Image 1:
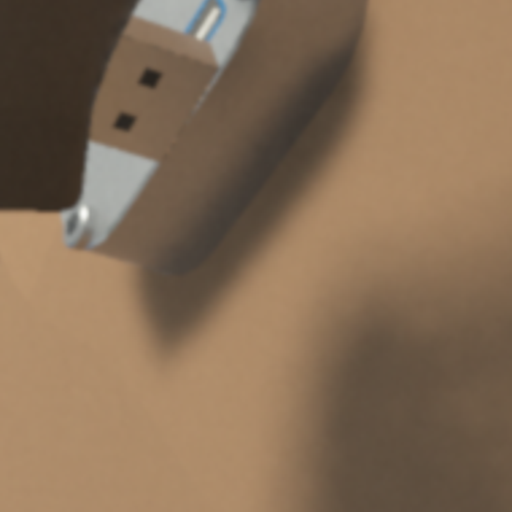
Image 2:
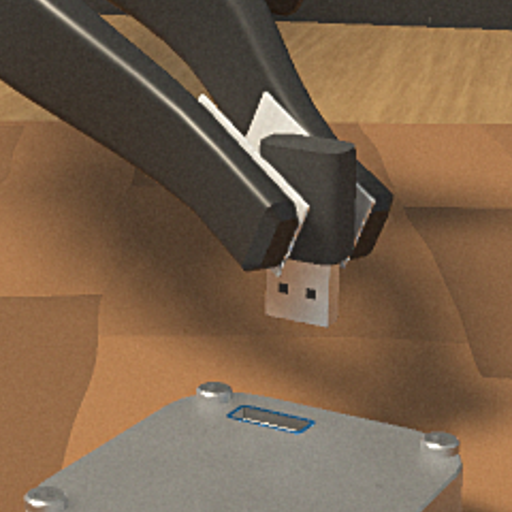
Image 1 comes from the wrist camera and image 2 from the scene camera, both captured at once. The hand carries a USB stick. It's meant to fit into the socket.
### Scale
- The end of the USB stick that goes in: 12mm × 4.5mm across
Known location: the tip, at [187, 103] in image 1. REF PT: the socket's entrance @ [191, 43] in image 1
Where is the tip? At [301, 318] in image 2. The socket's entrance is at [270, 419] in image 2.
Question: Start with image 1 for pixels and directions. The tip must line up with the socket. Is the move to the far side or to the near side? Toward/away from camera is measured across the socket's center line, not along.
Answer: far side
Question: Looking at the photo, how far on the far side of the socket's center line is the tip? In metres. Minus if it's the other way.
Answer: -0.0233
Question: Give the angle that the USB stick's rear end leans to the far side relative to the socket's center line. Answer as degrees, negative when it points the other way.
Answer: 2
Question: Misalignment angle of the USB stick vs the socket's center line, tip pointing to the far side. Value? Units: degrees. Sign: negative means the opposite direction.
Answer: -2
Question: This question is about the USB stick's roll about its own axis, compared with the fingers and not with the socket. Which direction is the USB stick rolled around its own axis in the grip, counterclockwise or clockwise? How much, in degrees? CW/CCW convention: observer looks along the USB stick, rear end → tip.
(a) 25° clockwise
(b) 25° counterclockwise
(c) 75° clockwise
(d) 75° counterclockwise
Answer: b
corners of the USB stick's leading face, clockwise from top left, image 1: [212, 41], [221, 68], [162, 165], [154, 136]
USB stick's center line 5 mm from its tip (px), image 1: [140, 88]
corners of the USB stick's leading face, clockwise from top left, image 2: [264, 315], [275, 308], [338, 320], [327, 328]
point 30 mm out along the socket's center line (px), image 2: [273, 240]
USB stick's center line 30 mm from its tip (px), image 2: [307, 152]
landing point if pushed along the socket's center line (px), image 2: [300, 368]
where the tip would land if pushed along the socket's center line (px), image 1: [266, 131]
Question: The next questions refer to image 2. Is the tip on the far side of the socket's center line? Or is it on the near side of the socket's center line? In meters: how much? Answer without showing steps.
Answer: far side, 0.0236 m
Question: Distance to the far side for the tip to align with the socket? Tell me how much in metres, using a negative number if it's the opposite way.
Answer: -0.0236
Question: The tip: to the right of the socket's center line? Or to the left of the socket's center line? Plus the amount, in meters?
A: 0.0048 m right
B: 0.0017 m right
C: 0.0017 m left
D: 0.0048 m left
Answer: A
